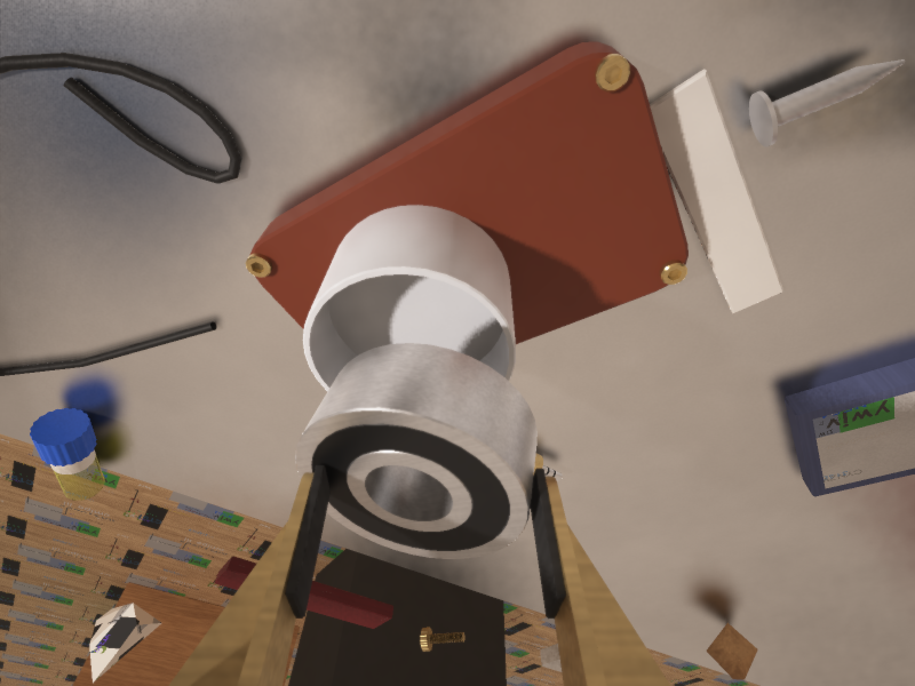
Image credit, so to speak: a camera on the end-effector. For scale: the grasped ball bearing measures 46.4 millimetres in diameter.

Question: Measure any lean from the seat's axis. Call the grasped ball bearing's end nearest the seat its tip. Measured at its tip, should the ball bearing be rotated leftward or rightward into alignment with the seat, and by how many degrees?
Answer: Leftward, 10°
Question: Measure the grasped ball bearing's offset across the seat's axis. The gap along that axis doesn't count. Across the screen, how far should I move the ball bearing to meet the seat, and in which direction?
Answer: 7 mm to the left
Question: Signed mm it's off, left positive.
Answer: -7 mm
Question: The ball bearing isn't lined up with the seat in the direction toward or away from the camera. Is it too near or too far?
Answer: Too far
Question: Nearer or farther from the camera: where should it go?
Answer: nearer
